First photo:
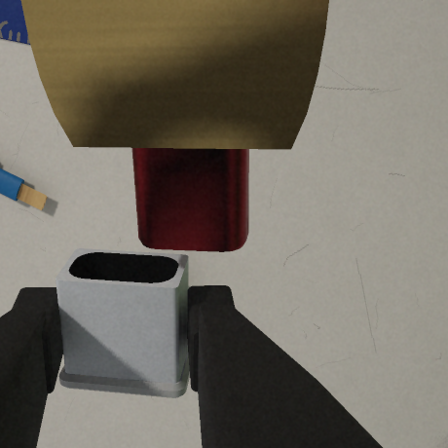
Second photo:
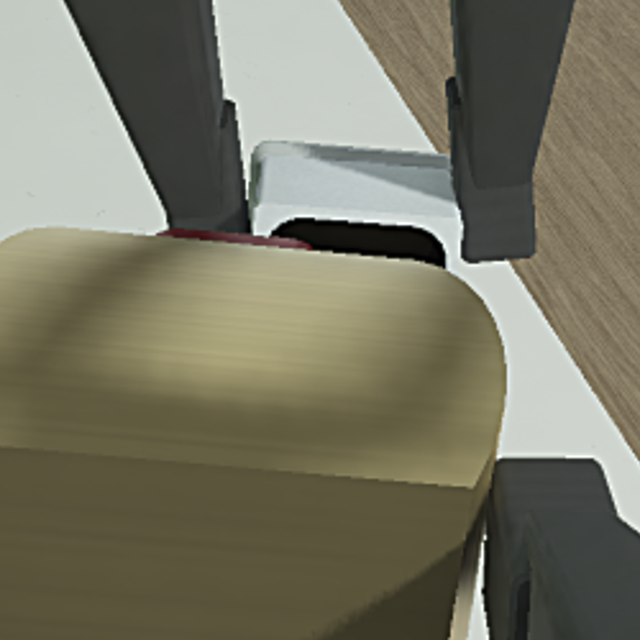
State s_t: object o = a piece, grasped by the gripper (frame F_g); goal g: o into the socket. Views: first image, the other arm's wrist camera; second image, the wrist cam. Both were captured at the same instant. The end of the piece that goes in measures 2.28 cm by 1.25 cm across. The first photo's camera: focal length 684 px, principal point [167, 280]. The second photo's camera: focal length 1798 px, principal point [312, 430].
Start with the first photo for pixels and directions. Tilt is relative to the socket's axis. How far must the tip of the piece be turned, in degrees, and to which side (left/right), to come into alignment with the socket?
2 degrees, left

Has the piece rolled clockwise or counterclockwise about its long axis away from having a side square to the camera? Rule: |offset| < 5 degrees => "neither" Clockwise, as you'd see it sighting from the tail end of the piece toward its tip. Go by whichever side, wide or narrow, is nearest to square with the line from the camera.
clockwise

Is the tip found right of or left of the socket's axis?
right

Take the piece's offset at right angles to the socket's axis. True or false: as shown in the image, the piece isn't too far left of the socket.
True

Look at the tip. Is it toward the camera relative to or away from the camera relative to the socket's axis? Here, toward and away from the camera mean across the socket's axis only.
toward

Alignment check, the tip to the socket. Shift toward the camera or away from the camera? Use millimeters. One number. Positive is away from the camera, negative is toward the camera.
+3.5

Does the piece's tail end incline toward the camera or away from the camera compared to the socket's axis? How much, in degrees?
0 degrees

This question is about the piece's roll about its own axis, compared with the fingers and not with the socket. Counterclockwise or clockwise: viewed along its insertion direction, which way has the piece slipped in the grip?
It has slipped clockwise in the grip.

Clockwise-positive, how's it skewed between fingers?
+6°

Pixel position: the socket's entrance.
[123, 267]

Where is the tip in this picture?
[193, 238]

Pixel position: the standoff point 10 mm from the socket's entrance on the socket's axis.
[121, 225]

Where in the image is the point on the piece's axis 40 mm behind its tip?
[187, 40]

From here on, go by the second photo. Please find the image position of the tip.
[231, 278]

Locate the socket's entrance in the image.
[354, 271]

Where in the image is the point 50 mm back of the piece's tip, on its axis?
[223, 438]

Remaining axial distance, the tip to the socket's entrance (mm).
7.9 mm

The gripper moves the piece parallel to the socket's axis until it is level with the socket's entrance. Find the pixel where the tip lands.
[233, 259]

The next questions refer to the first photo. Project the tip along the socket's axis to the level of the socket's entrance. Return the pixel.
[193, 272]

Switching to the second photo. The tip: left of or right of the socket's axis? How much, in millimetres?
left, 15.6 mm

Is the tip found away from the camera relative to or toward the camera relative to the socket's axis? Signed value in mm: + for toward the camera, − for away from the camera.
+0.9

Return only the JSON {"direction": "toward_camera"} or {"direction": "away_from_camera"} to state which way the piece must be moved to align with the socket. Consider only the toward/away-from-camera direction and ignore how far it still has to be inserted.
{"direction": "away_from_camera"}
